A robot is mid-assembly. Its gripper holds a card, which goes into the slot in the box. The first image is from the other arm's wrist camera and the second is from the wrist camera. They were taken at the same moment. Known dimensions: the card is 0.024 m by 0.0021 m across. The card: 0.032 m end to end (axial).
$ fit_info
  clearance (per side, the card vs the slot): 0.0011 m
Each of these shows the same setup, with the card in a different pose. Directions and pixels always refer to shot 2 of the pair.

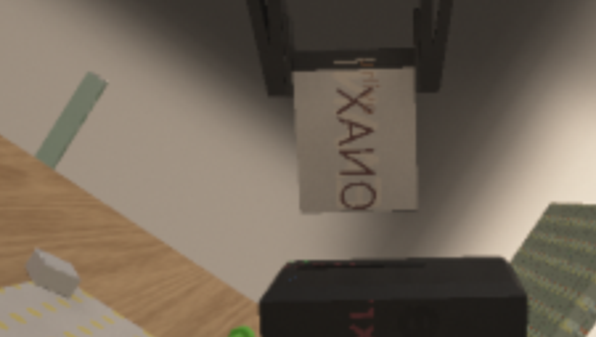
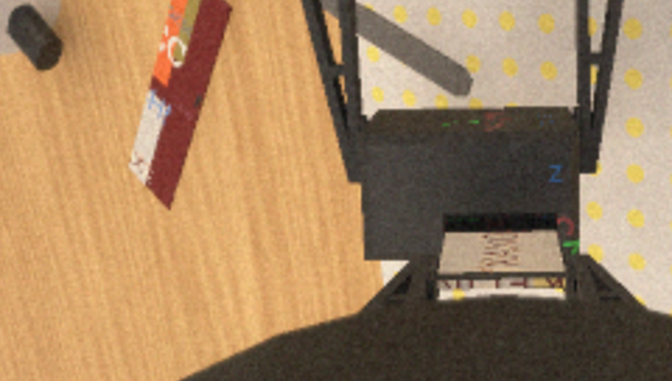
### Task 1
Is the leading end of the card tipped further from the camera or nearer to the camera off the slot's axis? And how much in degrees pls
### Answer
0.0 deg
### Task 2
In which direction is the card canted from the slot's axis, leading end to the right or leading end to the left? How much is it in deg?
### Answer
0.0 deg
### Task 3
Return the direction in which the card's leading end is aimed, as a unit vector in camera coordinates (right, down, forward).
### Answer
[0.01, -0.24, 0.97]

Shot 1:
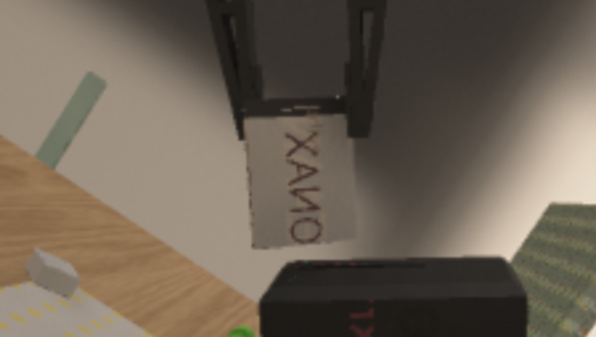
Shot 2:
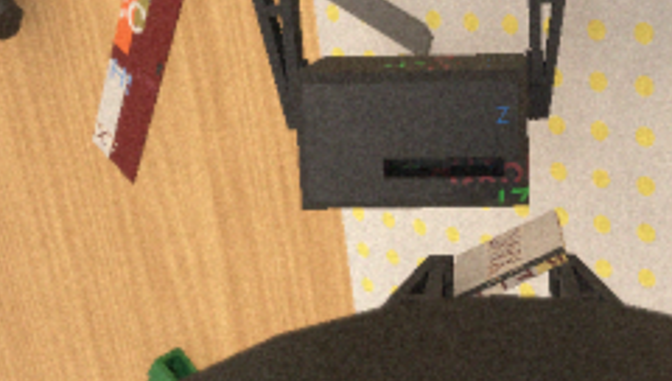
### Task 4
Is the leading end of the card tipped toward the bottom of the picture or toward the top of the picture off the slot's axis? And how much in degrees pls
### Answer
0.0 deg
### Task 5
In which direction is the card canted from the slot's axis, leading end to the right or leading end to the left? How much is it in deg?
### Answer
0.0 deg
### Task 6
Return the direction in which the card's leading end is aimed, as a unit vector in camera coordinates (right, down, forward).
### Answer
[0.01, -0.24, 0.97]

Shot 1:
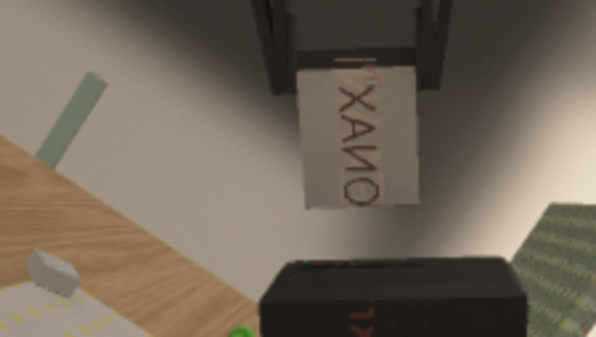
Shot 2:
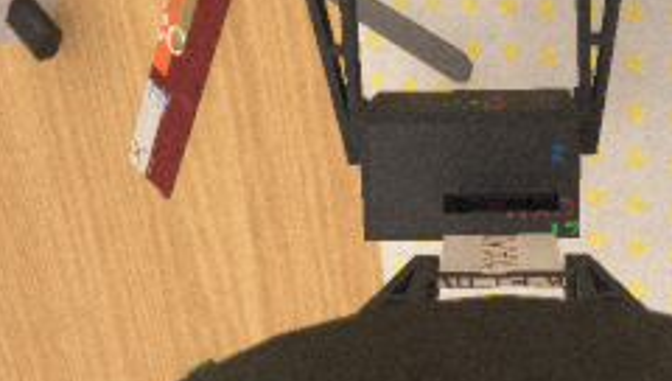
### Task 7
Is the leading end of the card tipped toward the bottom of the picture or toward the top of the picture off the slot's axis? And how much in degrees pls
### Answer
1.5 deg down
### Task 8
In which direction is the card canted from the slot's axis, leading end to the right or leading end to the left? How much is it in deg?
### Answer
0.6 deg left
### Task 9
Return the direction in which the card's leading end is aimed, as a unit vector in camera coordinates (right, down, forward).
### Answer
[0.00, -0.21, 0.98]

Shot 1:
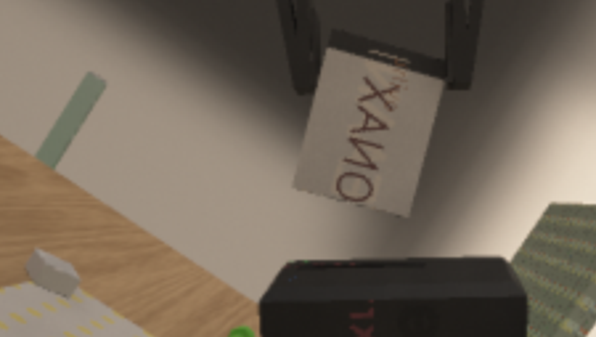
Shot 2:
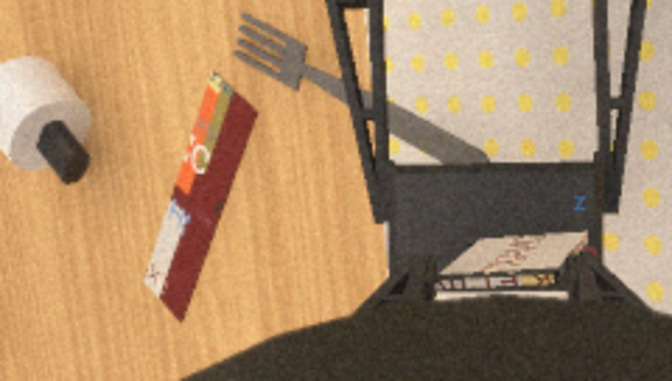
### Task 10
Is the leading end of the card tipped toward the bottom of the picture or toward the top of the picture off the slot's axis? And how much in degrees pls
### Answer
9.9 deg up
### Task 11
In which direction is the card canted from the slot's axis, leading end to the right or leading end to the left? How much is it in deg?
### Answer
16.0 deg right
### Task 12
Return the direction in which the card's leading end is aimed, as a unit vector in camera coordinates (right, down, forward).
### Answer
[0.29, -0.21, 0.93]

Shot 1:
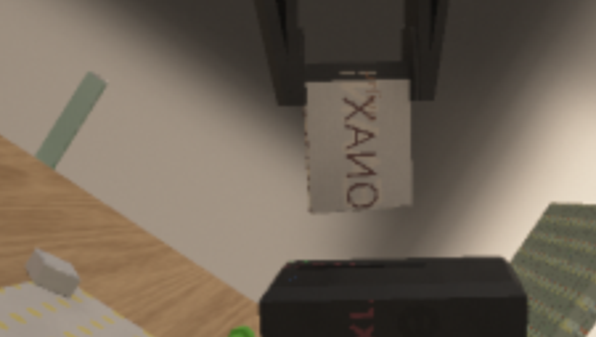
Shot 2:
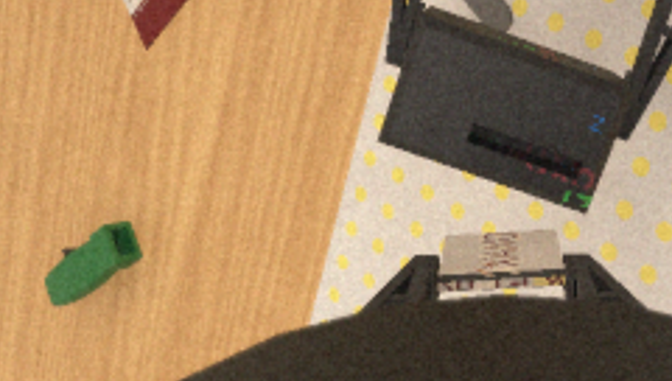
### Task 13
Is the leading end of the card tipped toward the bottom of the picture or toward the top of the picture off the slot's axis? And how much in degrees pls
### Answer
0.0 deg
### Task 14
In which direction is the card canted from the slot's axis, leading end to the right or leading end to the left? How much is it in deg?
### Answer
0.0 deg
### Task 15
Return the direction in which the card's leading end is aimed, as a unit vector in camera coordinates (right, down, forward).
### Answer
[0.01, -0.24, 0.97]
